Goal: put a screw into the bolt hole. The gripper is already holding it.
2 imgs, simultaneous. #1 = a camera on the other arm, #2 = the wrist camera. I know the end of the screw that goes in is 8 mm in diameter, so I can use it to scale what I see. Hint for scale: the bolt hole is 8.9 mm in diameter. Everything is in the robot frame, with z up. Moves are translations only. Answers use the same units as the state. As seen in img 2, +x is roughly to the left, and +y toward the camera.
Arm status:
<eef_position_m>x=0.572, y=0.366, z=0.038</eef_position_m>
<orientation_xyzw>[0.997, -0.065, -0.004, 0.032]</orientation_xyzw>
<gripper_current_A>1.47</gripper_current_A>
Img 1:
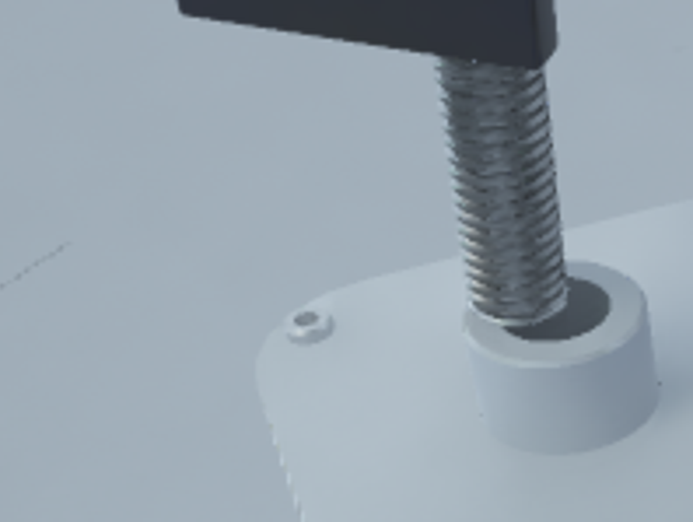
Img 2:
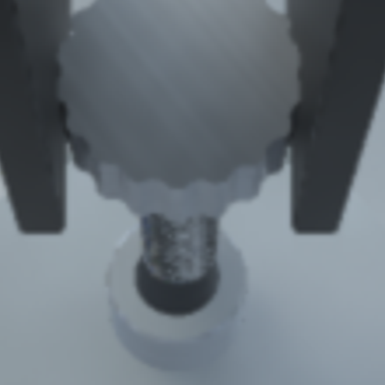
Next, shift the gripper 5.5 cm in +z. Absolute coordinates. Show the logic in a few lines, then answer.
Now at x=0.572, y=0.366, z=0.038
Move by x=0.000, y=0.000, z=0.055
x: 0.572 + 0.000 = 0.572
y: 0.366 + 0.000 = 0.366
z: 0.038 + 0.055 = 0.093
Answer: x=0.572, y=0.366, z=0.093
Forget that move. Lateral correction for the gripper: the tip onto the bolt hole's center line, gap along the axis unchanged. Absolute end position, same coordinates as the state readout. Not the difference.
x=0.573, y=0.369, z=0.038
